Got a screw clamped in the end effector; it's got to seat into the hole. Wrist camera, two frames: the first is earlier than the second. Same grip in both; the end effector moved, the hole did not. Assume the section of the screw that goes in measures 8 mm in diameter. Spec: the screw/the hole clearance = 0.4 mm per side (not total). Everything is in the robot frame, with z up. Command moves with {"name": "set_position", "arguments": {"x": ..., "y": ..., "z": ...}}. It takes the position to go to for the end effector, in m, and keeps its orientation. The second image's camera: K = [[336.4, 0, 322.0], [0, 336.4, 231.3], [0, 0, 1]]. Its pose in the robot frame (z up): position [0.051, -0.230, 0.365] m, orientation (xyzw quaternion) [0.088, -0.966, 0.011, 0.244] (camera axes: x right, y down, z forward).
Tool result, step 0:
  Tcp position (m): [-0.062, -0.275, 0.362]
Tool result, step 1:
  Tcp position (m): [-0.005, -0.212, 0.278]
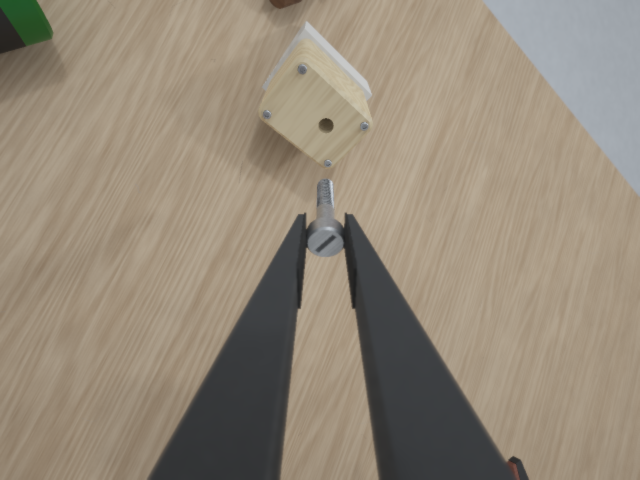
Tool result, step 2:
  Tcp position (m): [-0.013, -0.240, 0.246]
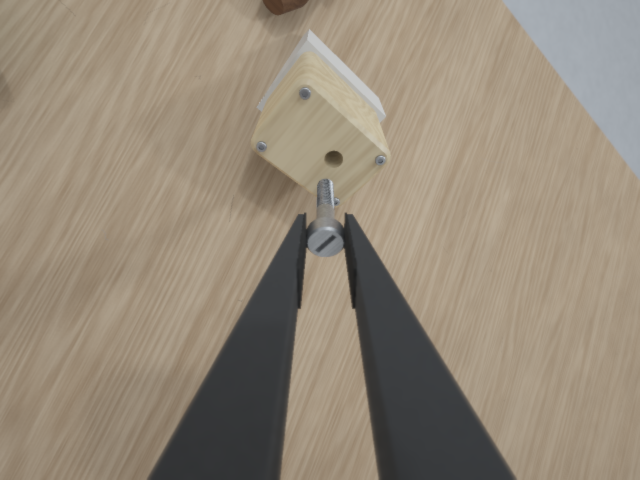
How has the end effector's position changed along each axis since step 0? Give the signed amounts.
[0.049, 0.035, -0.116]
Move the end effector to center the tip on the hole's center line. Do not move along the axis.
{"name": "set_position", "arguments": {"x": -0.011, "y": -0.249, "z": 0.254}}
